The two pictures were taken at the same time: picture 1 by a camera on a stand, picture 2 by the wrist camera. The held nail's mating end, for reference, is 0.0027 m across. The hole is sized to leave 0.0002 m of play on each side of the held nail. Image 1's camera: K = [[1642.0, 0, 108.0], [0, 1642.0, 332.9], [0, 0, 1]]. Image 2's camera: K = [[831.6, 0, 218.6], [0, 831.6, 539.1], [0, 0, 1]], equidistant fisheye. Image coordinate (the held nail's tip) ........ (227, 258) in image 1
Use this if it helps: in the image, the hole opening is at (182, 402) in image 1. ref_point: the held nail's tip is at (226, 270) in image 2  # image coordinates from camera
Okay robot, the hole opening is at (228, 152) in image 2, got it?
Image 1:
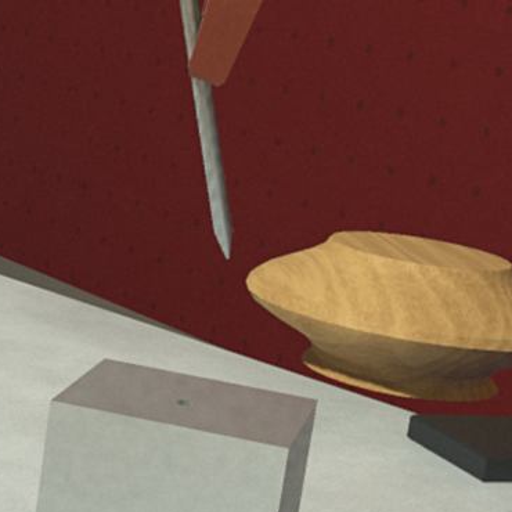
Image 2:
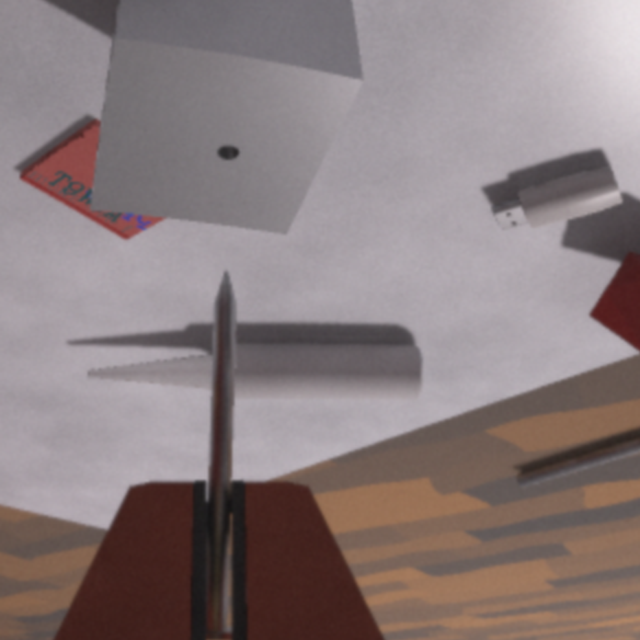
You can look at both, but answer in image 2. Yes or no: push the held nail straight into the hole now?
No. Swing the held nail's rear end 17° to the near side, pivoting on its tip. Shift the held nail 3.3 mm to the far side. Then push it straight in.
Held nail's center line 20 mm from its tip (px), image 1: (207, 120)
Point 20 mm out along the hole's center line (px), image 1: (202, 270)
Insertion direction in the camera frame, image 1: [-0.13, 0.97, 0.22]
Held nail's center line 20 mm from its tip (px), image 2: (221, 437)
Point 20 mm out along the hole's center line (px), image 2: (227, 271)
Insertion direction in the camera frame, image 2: [0.01, -0.96, 0.27]
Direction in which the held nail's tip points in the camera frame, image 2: [0.03, -1.00, -0.03]
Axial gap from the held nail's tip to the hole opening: 22.2 mm
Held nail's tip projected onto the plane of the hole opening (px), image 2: (227, 136)
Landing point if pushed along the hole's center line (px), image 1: (205, 405)
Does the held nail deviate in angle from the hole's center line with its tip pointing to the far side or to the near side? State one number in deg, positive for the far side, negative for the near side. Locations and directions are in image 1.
0
